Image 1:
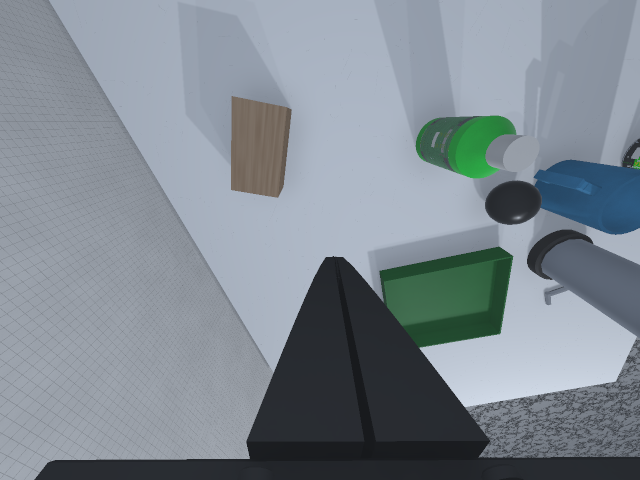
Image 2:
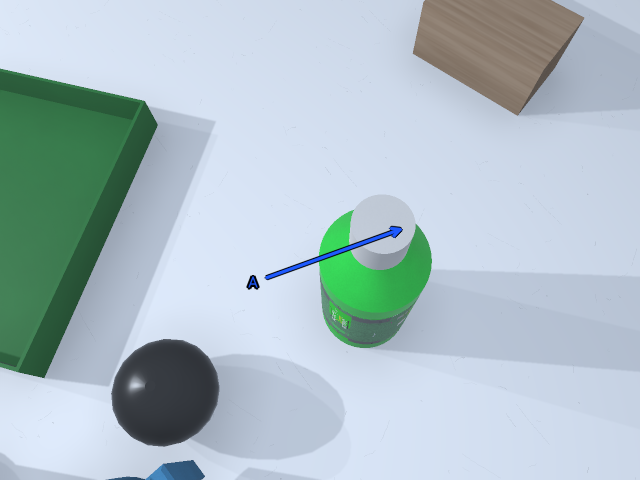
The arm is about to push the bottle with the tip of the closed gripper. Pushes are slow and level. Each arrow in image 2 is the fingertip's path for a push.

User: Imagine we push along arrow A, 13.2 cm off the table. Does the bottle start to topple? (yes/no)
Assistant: yes
